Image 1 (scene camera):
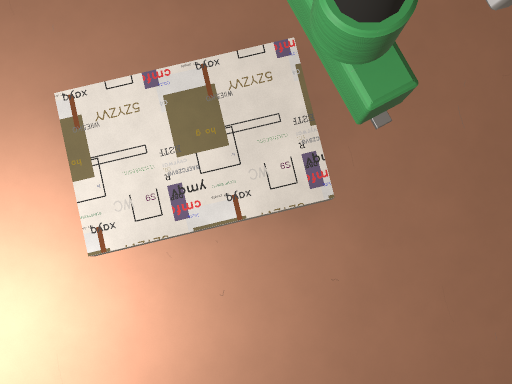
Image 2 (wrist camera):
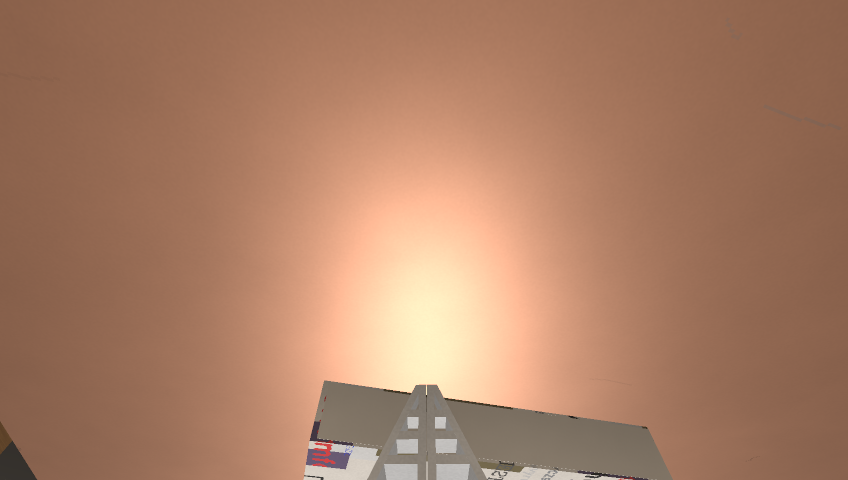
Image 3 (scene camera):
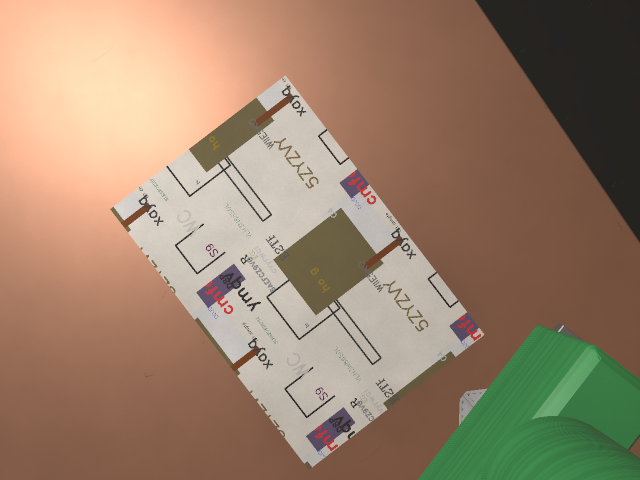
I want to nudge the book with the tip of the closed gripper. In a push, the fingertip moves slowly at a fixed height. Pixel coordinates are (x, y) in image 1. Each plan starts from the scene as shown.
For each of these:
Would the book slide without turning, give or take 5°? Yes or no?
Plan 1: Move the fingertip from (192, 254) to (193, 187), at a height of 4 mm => Yes
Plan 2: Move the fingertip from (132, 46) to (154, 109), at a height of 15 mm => No
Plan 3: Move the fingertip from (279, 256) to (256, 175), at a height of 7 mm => No
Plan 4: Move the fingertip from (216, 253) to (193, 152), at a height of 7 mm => Yes
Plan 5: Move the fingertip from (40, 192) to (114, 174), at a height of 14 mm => Yes
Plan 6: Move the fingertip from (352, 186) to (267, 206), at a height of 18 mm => No
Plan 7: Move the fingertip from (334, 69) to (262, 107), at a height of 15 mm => Yes
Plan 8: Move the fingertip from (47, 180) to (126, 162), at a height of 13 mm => Yes
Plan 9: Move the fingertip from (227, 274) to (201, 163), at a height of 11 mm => Yes
